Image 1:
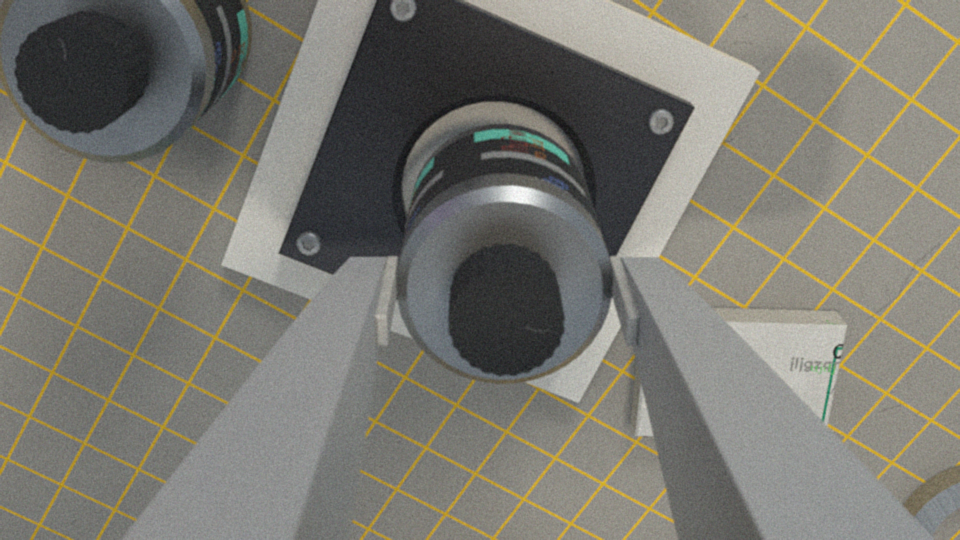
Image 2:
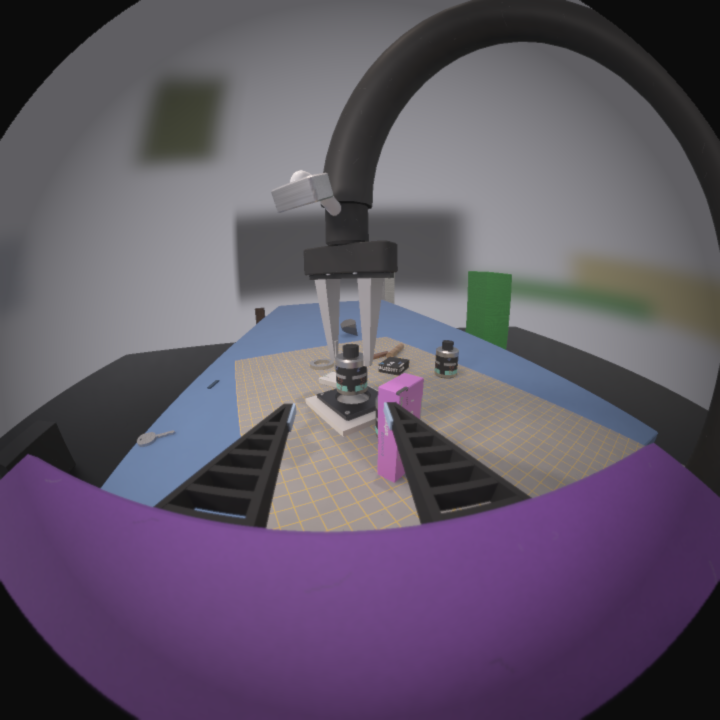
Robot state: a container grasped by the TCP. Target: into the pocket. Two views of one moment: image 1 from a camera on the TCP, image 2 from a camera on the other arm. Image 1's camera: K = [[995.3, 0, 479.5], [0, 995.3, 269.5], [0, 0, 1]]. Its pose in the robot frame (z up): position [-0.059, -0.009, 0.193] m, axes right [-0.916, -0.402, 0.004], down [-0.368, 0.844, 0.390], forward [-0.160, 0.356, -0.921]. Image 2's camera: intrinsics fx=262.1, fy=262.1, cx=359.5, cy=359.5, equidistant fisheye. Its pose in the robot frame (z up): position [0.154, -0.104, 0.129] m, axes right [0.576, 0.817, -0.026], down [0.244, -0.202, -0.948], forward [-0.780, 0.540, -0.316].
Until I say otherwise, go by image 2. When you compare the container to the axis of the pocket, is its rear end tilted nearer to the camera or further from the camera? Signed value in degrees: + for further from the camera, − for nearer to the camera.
0

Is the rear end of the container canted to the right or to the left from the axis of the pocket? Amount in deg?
0°

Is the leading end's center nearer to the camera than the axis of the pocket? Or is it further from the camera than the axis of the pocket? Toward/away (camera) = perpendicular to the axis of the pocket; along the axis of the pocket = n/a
further

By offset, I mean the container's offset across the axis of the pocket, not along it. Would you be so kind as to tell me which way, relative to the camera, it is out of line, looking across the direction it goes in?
Away from the camera
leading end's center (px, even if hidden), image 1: (499, 207)
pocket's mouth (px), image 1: (494, 195)
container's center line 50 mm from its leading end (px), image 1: (505, 309)
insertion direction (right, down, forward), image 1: [0.00, -0.39, 0.92]
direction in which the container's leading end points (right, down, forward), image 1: [0.00, -0.39, 0.92]
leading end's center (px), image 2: (352, 390)
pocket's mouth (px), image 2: (352, 395)
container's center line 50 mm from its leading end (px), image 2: (350, 350)
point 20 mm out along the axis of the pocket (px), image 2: (352, 380)
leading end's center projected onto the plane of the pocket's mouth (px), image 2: (352, 394)
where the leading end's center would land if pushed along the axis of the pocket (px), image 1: (499, 197)

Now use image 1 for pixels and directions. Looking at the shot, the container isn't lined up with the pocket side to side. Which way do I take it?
Left
